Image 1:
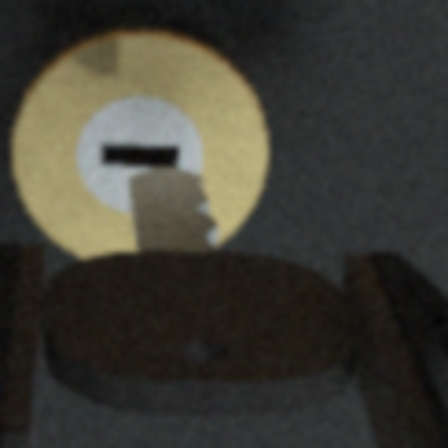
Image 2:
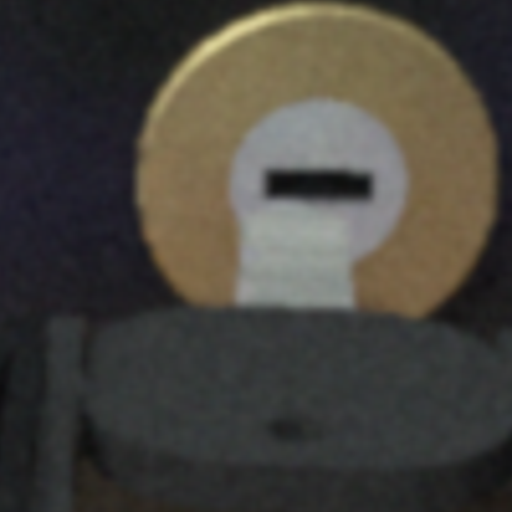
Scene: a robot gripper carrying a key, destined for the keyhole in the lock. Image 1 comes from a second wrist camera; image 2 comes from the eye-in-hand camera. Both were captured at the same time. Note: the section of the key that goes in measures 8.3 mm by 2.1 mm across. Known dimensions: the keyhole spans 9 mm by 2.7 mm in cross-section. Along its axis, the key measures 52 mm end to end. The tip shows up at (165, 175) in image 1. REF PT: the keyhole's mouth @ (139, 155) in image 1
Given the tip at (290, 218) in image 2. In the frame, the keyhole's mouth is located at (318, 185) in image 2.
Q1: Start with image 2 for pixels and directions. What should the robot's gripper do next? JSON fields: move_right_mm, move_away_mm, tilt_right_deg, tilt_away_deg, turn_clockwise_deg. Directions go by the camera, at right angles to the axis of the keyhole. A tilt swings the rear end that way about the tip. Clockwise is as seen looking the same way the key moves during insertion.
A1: {"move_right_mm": 2.7, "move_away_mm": 0.0, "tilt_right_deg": 2, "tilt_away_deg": 0, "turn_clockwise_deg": 0}

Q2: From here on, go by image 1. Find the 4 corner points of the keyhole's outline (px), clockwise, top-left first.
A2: (100, 143), (179, 145), (178, 167), (100, 165)

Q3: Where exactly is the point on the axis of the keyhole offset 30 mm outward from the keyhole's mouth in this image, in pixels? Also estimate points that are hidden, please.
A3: (145, 264)

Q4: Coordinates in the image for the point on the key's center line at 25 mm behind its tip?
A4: (184, 267)

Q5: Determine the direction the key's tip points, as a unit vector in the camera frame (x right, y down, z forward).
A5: [-0.03, -0.35, 0.94]

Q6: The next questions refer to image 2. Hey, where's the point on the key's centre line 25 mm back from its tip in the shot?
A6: (294, 330)

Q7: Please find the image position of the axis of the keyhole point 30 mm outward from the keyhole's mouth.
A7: (345, 306)

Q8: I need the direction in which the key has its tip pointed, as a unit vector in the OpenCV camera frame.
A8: [0.04, -0.30, 0.95]

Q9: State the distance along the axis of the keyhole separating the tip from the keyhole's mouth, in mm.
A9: 7.6

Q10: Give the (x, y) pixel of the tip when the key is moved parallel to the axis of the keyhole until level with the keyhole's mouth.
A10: (285, 191)

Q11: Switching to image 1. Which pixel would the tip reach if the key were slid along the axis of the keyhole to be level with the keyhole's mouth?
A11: (163, 151)
